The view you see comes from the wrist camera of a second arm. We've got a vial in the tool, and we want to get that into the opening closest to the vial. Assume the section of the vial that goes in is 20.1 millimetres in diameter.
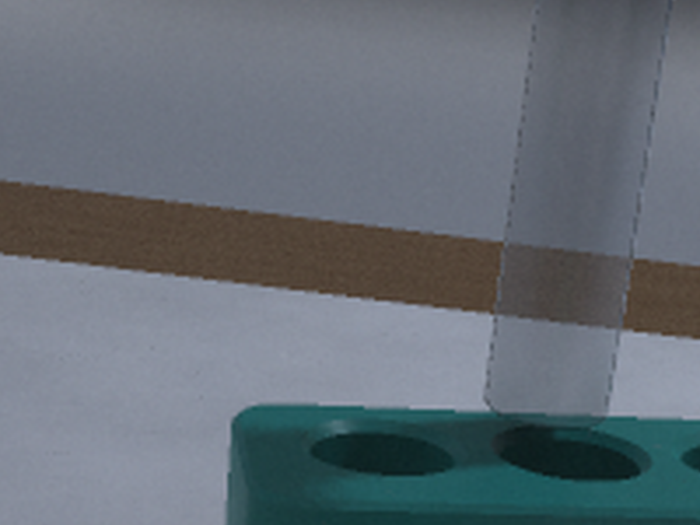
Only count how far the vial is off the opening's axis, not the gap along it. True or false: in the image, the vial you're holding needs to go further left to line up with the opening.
False
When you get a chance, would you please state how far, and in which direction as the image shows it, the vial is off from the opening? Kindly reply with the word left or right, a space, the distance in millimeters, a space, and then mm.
left 5 mm
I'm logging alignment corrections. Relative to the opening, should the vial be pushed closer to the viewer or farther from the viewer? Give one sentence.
It should be pushed closer to the viewer.
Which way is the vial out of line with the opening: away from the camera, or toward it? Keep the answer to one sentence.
It is out of line away from the camera.
